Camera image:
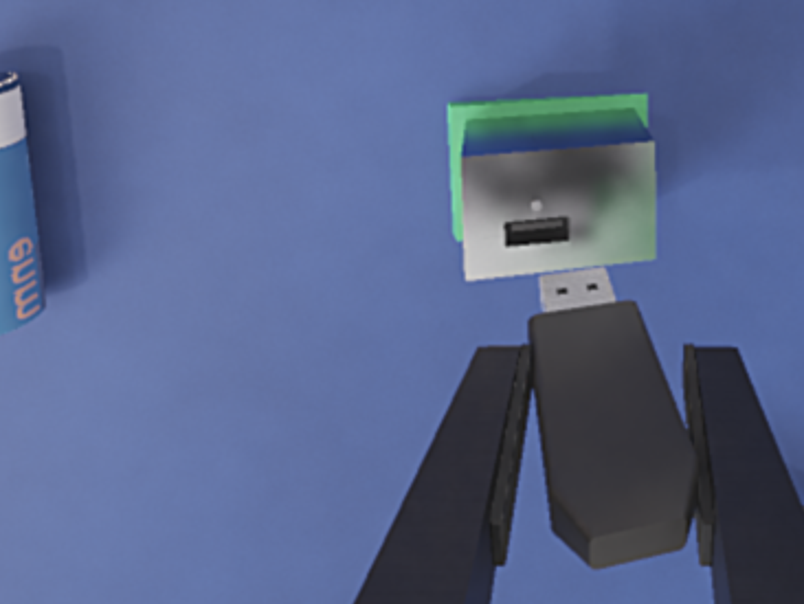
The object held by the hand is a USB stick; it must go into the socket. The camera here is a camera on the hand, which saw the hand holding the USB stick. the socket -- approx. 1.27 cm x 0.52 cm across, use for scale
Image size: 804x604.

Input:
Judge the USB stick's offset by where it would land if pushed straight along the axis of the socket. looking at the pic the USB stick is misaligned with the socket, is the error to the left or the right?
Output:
to the right
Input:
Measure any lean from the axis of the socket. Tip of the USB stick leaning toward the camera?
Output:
Yes
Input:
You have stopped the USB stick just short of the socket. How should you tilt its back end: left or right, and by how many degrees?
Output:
Left, 2.4°
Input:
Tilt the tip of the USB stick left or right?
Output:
Right
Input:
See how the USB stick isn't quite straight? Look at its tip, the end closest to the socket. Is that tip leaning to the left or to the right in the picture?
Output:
Left
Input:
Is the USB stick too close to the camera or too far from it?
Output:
Too far
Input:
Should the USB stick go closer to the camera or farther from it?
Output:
Closer
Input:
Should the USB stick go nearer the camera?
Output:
Yes
